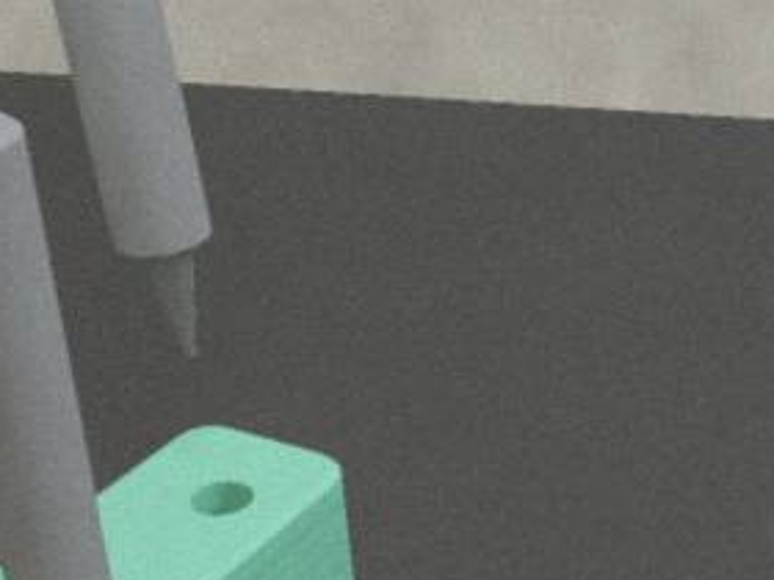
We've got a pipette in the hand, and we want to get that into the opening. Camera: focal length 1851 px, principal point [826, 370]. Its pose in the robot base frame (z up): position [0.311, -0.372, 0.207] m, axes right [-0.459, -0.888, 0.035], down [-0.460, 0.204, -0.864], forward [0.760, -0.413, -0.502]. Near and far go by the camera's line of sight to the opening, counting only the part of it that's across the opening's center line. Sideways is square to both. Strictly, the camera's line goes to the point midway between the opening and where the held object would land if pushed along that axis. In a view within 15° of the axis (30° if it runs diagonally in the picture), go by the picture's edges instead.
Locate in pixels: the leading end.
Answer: [190, 354]
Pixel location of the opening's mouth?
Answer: [222, 498]
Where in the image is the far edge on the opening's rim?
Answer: [219, 482]
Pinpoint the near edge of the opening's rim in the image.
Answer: [224, 515]
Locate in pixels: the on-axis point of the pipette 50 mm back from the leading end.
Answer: [117, 43]
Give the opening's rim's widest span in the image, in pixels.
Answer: 65 px
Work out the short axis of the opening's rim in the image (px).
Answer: 34 px
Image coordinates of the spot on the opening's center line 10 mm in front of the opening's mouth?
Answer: [213, 446]
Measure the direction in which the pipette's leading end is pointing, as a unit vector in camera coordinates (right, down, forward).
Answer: [0.05, 0.89, 0.46]
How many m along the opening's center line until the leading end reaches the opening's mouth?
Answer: 0.0276 m
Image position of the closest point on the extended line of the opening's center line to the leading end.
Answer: [199, 351]
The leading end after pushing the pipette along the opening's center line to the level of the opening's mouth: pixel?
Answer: [213, 502]
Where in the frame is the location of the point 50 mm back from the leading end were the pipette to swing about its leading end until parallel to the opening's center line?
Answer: [141, 49]
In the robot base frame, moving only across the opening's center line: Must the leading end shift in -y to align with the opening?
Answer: Yes
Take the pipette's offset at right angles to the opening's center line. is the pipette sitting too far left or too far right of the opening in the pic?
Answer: too far left
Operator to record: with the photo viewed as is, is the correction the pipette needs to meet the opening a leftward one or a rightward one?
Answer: Rightward
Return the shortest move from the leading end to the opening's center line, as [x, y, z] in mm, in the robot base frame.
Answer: [0.5, -1.4, 0.0]
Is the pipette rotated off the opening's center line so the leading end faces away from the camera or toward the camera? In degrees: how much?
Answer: Toward, 5°
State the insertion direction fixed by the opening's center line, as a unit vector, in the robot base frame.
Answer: [0.00, 0.00, -1.00]
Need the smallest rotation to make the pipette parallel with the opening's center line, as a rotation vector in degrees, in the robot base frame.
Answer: [3, -5, 0]
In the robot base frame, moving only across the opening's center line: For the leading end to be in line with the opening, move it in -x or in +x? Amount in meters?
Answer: +x, 0.0005 m
